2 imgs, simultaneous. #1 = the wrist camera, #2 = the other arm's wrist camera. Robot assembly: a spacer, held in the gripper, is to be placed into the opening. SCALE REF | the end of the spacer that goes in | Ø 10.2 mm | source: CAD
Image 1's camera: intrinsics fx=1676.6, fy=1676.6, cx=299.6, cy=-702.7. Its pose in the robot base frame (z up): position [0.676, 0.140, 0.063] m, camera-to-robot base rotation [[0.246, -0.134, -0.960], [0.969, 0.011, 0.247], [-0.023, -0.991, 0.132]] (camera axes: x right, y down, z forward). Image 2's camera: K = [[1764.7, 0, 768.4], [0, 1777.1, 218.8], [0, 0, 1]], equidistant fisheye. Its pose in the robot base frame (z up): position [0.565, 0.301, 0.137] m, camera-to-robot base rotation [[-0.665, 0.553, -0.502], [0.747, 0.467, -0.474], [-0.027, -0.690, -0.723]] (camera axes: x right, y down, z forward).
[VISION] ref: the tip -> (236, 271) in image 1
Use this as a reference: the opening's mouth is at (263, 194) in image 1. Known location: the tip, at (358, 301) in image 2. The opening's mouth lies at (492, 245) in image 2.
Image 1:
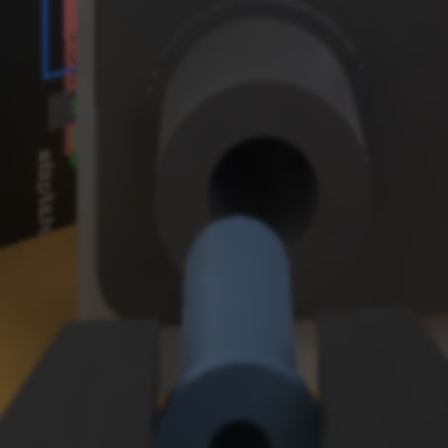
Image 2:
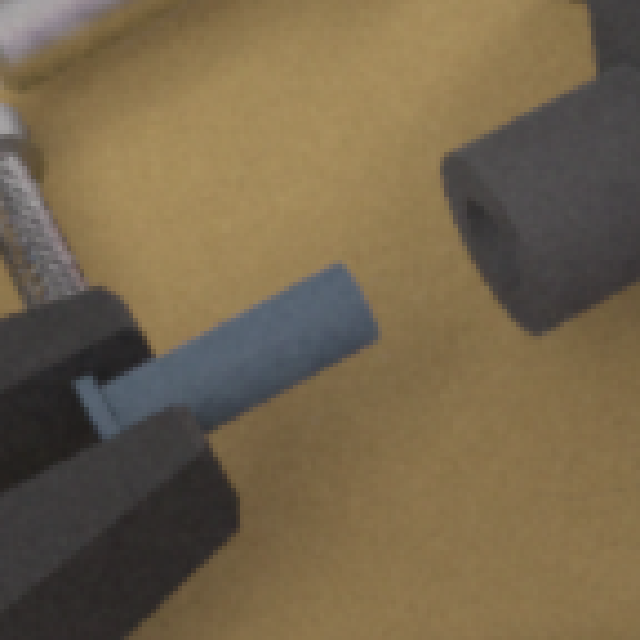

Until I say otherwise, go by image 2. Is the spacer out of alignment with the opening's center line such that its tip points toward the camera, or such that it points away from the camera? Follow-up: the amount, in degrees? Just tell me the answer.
0 degrees

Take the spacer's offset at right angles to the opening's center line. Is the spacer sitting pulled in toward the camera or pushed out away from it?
Pushed out away from the camera, 2.7 mm.

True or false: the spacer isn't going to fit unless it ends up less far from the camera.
True

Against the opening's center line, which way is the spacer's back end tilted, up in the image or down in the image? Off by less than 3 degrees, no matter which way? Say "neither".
neither

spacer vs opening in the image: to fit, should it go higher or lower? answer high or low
low

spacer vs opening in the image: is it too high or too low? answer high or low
high

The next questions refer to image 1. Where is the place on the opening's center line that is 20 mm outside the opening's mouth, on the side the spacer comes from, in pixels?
(267, 276)

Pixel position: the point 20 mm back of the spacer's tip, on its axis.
(238, 372)

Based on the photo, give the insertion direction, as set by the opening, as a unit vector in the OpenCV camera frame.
[-0.04, 0.13, 0.99]

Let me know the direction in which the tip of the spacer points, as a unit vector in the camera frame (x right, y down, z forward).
[-0.04, 0.13, 0.99]

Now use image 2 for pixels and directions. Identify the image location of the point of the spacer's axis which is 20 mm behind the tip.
(205, 383)

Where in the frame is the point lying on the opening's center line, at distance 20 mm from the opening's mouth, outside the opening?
(342, 326)

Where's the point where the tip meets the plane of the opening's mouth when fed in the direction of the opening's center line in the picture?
(480, 235)

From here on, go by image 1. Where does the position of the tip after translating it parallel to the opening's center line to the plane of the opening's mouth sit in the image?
(235, 204)
